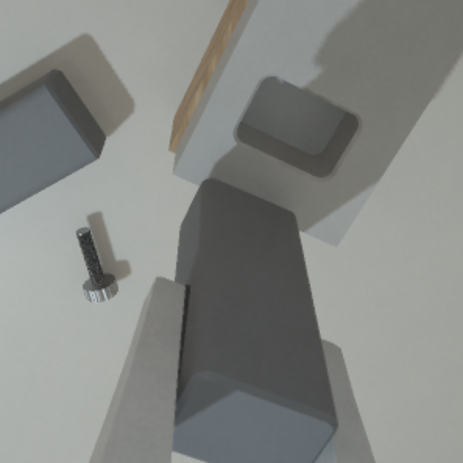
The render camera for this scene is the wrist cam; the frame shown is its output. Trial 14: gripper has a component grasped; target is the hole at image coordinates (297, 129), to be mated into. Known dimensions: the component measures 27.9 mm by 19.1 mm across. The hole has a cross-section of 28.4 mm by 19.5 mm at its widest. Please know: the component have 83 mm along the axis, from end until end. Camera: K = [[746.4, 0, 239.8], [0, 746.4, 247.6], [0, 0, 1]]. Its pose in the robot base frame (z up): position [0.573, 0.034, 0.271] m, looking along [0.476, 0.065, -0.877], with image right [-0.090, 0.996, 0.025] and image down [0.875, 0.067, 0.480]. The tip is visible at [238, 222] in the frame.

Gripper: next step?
Shift the component 19.2 mm right and 22.0 mm toward the camera. Then guide it straight in.

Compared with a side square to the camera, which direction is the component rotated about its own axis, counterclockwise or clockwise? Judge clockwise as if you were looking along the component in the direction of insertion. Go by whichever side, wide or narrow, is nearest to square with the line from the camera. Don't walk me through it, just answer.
clockwise

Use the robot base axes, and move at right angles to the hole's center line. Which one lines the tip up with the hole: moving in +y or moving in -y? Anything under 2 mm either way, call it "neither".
+y

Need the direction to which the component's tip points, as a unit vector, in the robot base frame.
[0.00, 0.00, -1.00]

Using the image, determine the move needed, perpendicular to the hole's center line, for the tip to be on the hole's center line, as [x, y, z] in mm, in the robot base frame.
[-25.9, 13.4, 0.0]

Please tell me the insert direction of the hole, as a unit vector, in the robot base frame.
[0.00, 0.00, -1.00]

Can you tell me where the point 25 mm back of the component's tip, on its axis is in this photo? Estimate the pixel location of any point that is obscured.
[240, 269]

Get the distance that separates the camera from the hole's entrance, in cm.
19.7 cm

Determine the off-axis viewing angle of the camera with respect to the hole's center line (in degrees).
20.5°

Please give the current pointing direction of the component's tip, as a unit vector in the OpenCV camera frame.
[-0.02, -0.48, 0.88]

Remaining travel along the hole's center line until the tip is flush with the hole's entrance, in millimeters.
4.2 mm

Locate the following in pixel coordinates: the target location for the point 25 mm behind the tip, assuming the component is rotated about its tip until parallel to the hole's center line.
[240, 269]

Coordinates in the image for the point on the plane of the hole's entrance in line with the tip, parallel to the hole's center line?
[237, 215]

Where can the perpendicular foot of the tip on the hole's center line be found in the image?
[299, 135]
